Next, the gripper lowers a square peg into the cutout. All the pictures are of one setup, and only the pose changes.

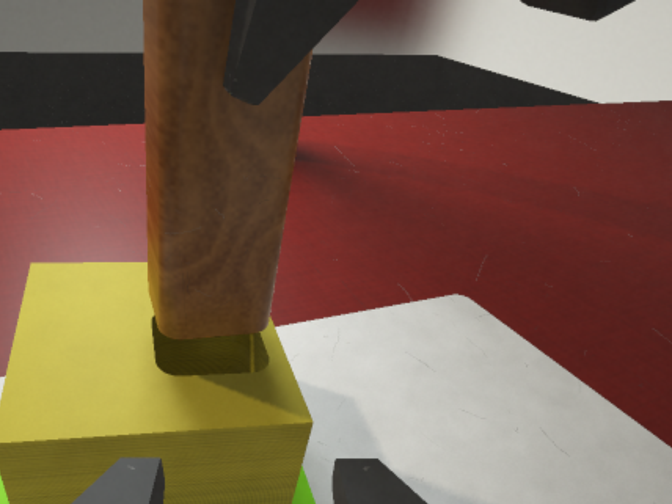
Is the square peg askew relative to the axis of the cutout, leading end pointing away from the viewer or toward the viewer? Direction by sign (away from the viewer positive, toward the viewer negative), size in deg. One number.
0

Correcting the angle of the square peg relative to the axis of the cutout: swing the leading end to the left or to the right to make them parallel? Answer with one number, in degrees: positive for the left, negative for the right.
0

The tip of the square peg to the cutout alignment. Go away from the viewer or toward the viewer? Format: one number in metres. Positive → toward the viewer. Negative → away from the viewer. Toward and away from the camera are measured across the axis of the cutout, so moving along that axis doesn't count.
0.0044
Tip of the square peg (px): [206, 306]
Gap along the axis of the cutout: 0.0116 m

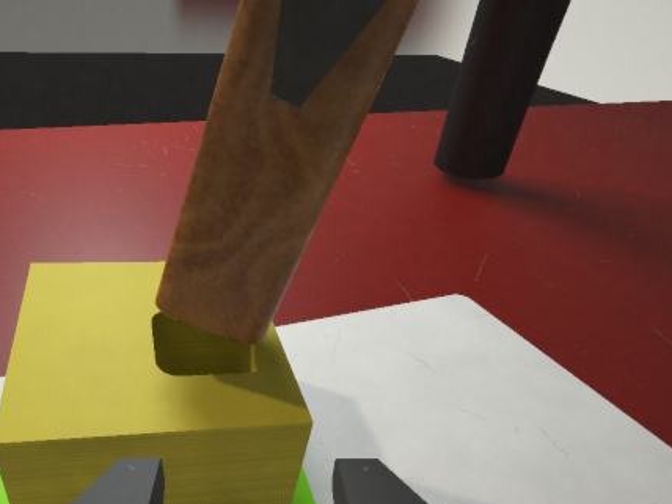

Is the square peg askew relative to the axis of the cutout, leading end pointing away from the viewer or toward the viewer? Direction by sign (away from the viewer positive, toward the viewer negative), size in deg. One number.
-2

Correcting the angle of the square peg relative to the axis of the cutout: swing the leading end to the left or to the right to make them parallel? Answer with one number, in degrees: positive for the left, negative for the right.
-14

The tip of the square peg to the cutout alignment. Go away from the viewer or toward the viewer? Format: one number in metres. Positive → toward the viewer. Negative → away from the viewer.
0.0021
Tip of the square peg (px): [214, 303]
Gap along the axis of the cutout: 0.0147 m

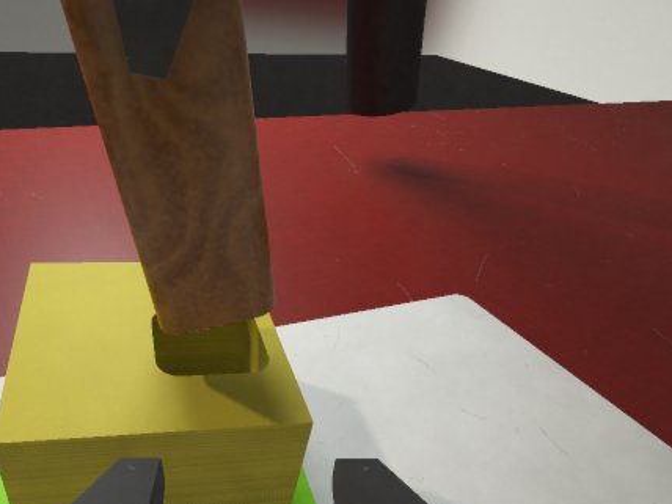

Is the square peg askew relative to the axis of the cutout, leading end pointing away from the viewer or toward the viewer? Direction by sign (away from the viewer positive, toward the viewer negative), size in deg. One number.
3

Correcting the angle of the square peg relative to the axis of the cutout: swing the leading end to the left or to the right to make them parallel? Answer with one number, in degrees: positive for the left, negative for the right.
14

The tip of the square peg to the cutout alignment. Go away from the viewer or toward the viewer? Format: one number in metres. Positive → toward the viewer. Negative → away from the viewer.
-0.0007
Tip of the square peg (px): [213, 294]
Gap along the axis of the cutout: 0.0201 m

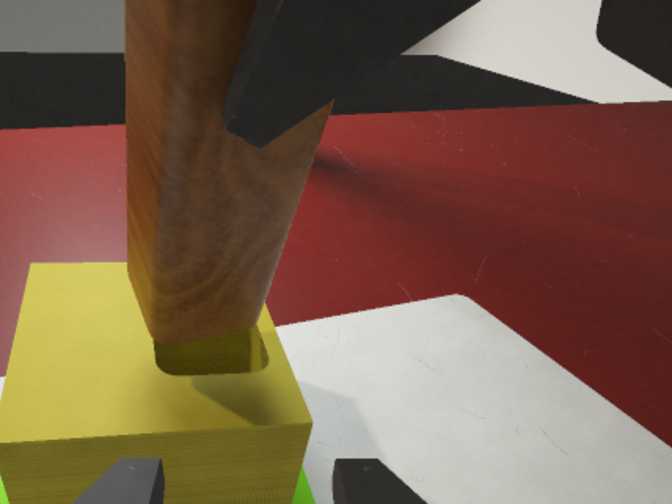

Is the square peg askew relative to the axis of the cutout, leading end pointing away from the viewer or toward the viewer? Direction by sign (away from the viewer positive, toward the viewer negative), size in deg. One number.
19

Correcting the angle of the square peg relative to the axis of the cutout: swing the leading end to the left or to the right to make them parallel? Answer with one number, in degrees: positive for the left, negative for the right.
-4

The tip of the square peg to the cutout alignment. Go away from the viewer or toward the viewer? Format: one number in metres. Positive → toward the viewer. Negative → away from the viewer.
-0.0009
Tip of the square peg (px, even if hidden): [192, 293]
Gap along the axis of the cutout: 0.0200 m

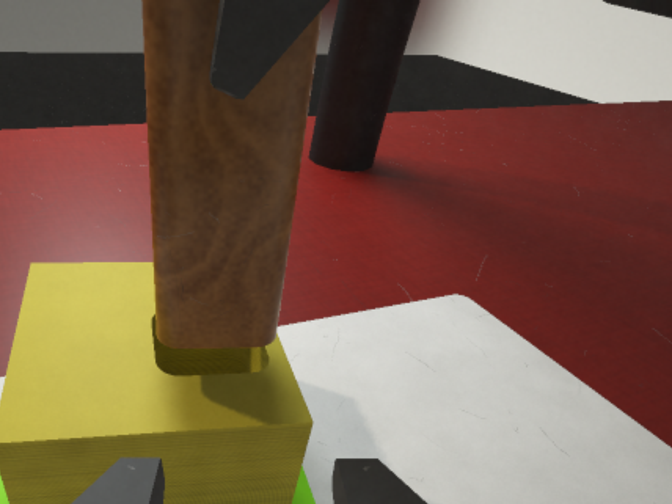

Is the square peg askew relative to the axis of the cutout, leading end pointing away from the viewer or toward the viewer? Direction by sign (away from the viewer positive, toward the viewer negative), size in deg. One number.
1

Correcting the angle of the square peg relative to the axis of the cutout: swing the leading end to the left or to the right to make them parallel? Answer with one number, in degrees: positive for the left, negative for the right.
2

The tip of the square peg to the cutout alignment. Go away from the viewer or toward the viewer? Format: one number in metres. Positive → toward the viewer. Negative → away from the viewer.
-0.0067
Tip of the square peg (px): [214, 314]
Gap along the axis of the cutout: 0.0156 m

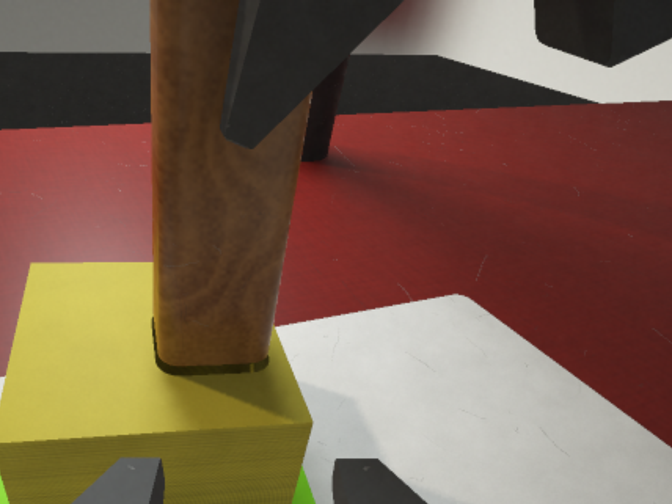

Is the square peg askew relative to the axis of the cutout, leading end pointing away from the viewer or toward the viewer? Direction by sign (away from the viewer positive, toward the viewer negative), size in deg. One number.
0

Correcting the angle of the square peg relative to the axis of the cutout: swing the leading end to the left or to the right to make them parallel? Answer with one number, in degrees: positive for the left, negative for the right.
0

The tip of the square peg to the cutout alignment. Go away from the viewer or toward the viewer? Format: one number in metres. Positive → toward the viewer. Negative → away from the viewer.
0.0000
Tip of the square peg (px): [208, 332]
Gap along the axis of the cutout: 0.0028 m

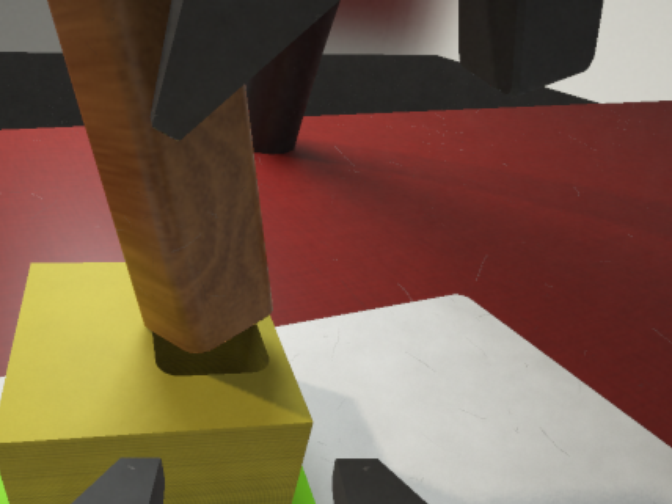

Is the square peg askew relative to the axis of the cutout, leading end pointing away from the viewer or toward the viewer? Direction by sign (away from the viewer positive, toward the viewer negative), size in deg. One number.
-4

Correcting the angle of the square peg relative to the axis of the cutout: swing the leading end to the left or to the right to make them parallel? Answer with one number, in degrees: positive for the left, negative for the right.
14

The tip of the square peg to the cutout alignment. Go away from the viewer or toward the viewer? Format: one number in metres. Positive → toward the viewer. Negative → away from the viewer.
0.0056
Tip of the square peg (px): [207, 317]
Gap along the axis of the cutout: 0.0061 m
